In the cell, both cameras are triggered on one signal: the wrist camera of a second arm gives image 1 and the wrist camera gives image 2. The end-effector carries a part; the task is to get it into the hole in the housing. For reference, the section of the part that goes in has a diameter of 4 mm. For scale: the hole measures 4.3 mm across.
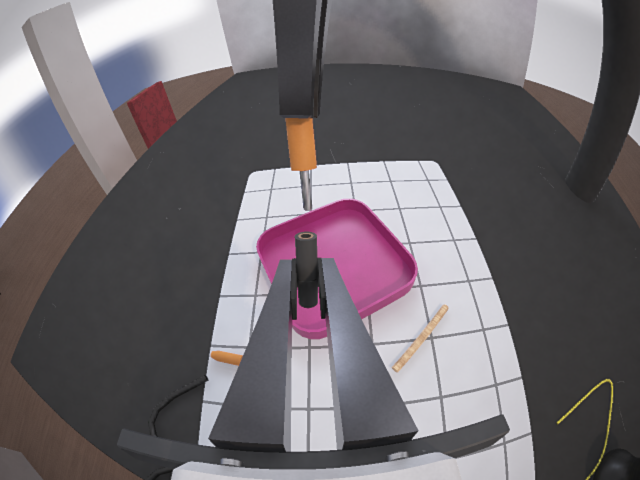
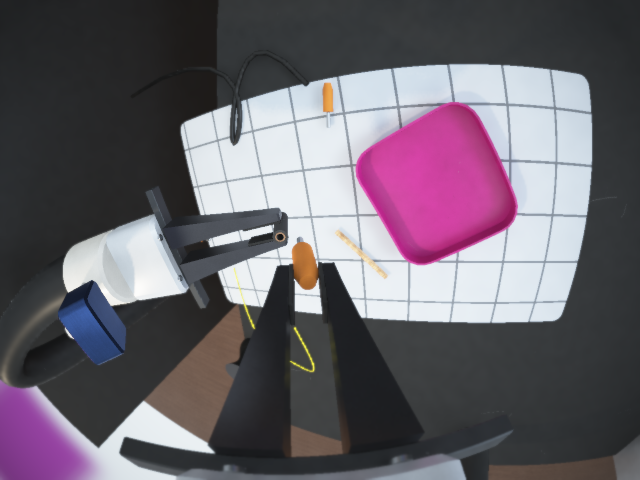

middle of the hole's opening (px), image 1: (305, 235)
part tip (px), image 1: (308, 210)
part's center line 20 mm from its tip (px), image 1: (303, 164)
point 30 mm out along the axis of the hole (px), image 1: (303, 161)
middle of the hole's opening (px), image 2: (280, 237)
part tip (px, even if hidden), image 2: (299, 239)
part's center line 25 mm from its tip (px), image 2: (303, 257)
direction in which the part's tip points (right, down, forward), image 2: [-0.09, -0.37, 0.92]
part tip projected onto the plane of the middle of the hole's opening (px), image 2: (299, 234)
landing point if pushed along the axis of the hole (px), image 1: (308, 225)
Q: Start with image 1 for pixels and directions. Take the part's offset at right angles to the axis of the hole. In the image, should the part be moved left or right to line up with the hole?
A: Left
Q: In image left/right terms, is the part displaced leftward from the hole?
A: No
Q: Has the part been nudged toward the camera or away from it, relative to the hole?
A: Away from it
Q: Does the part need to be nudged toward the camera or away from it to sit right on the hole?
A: Toward it
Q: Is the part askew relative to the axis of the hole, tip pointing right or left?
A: right
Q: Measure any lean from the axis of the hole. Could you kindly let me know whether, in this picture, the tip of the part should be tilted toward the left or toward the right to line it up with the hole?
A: The tip should be tilted toward the left.
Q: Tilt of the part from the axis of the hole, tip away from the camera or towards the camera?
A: towards
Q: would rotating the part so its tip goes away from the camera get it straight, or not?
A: yes
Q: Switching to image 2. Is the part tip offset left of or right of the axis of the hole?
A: right
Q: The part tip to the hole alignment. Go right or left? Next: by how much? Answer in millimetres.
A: 11.4 mm left
